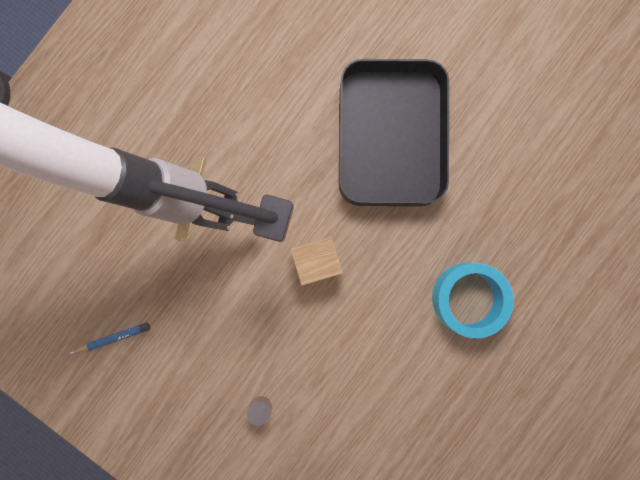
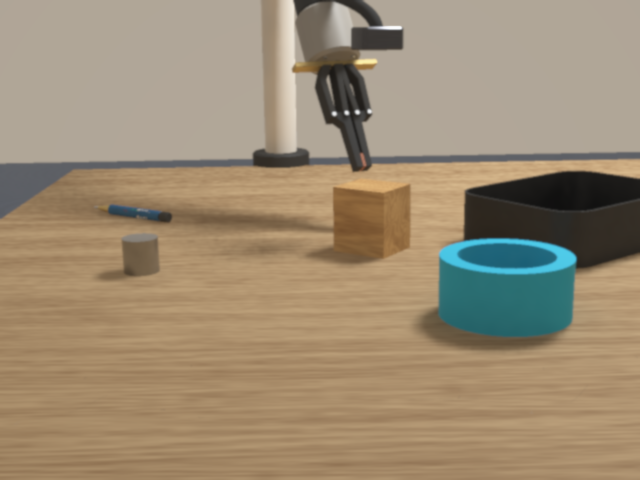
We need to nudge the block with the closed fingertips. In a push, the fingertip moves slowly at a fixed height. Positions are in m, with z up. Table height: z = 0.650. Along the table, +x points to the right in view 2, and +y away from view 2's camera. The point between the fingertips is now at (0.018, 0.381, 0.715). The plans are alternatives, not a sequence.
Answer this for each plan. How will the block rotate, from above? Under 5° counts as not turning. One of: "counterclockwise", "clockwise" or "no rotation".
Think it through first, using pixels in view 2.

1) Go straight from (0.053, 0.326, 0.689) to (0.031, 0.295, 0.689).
Center of mass: (372, 217)
Path: (398, 202) to (380, 208)
The line of the push goes through the center of mass.
That leaves almost no lever to turn it.
Answer: no rotation

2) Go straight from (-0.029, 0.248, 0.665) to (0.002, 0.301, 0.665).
Center of mass: (372, 217)
Path: (320, 243) to (351, 230)
Looking along the push, its line passes 0.027 m left of the center of mass.
Pushing on the left turns it clockwise.
Answer: clockwise

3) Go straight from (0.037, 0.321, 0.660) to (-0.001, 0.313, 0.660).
Center of mass: (372, 217)
Path: (384, 230) to (348, 232)
Looking along the push, its line passes 0.035 m right of the center of mass.
Pushing on the right turns it counterclockwise.
Answer: counterclockwise

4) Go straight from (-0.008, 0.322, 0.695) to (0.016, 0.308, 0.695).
Center of mass: (372, 217)
Path: (339, 198) to (364, 200)
Looking along the push, its line passes 0.019 m left of the center of mass.
Pushing on the left turns it clockwise.
Answer: clockwise
